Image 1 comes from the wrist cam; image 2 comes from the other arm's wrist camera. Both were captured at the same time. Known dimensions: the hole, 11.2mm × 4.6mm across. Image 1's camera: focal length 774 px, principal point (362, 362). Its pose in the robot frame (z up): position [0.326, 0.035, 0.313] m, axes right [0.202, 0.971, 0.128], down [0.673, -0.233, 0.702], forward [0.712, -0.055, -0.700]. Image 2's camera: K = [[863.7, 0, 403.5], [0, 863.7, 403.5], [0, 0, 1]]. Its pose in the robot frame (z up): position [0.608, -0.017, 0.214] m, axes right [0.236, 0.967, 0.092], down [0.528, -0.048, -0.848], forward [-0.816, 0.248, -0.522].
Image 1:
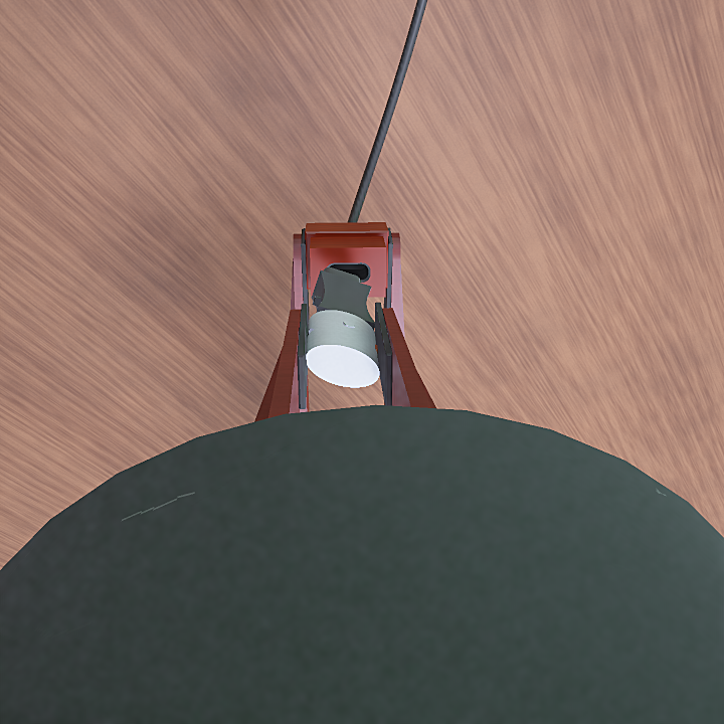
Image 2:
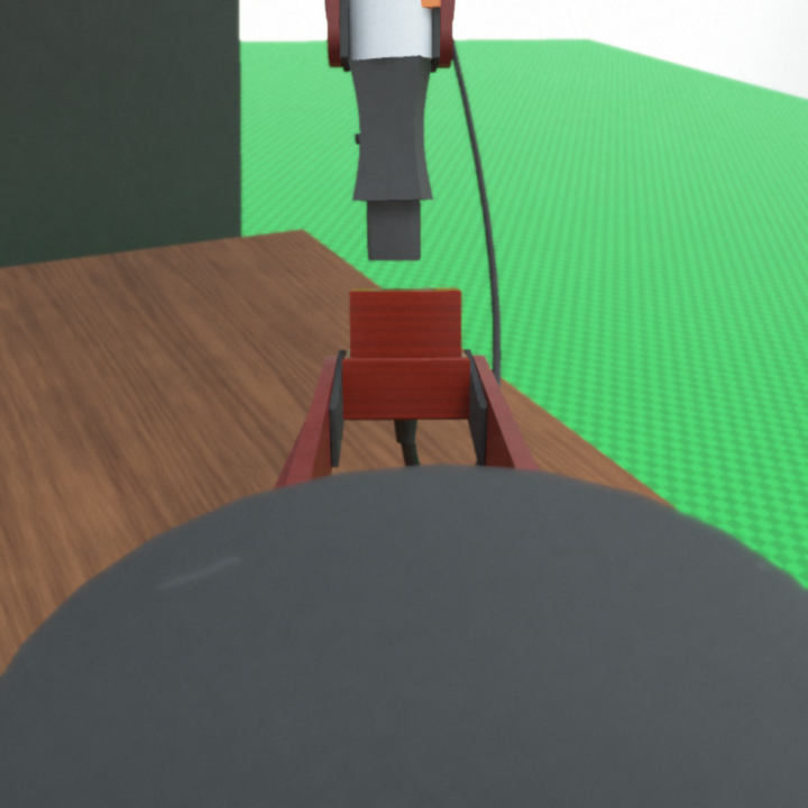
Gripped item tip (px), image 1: (341, 277)
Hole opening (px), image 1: (348, 272)
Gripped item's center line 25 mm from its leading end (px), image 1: (341, 312)
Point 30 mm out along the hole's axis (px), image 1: (351, 308)
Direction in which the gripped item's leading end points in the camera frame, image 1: [-0.03, -0.43, 0.90]
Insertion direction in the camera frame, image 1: [-0.04, -0.39, 0.92]
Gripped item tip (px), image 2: (394, 260)
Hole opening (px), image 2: (405, 289)
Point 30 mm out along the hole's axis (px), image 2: (404, 127)
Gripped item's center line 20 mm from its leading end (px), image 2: (392, 152)
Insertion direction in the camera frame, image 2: [0.00, 0.99, 0.17]
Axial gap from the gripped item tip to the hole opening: 5.5 mm
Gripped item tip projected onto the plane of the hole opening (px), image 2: (394, 289)
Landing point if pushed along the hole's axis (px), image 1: (340, 271)
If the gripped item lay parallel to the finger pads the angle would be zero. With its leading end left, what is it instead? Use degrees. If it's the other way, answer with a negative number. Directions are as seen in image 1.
-1.0
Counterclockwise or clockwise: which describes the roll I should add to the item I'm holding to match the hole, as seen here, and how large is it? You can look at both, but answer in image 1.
Counterclockwise, 19.0°.
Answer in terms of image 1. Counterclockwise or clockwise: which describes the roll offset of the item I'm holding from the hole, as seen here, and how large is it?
Clockwise, 19.0°.
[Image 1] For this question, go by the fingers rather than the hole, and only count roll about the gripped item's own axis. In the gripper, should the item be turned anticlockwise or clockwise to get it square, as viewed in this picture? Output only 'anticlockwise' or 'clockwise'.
anticlockwise
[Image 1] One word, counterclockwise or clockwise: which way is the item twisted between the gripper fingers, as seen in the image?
clockwise
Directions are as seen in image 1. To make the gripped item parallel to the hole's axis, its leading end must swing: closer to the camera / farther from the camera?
Farther
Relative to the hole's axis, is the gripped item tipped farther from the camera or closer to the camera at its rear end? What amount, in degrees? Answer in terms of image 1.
2.3° farther
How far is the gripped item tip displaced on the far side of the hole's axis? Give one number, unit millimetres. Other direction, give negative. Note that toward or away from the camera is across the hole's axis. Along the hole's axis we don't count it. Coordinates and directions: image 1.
-0.5
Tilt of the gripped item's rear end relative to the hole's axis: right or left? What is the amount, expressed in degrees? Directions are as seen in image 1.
0.8° left
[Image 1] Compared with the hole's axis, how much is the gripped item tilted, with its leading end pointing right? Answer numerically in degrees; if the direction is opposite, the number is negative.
+0.8
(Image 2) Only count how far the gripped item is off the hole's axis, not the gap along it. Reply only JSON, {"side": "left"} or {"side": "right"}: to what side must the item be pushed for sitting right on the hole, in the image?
{"side": "right"}
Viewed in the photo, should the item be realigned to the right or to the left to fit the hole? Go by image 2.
Right
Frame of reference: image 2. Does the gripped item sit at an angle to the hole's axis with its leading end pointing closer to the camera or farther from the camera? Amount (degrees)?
2.3° farther
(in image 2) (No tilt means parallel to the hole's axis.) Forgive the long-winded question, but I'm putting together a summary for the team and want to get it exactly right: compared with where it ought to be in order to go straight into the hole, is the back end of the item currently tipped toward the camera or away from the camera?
Toward
